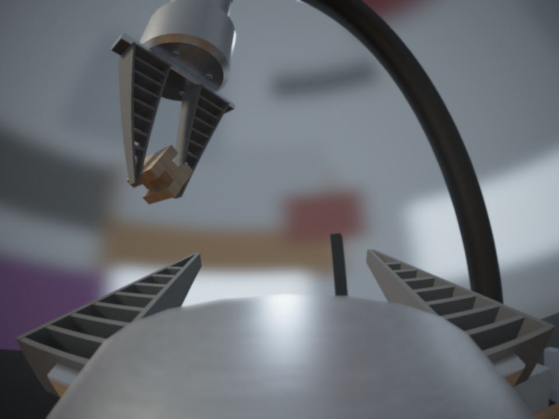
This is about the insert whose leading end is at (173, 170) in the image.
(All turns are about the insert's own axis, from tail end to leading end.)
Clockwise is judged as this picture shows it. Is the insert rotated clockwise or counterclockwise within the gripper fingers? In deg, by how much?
30° clockwise

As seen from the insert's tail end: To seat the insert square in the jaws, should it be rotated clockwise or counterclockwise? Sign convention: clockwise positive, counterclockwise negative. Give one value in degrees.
30
